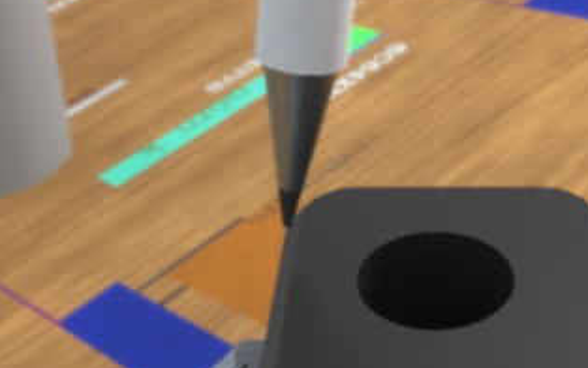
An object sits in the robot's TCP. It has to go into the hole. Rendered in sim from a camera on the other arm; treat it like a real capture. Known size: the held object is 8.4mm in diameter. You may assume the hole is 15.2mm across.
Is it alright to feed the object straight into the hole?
No. Tilt the object's back end 8° left and 7° towards the camera, pivoting on its leading end. Move the object 14.1 mm right and 5.8 mm towards the camera. Then guide it straight in.
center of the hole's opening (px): [435, 278]
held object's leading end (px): [287, 225]
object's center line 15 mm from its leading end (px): [299, 83]
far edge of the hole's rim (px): [429, 232]
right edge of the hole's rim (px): [513, 273]
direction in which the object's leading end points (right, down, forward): [-0.13, 0.89, 0.43]
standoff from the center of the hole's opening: 3.0 mm
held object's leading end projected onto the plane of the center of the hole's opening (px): [289, 249]
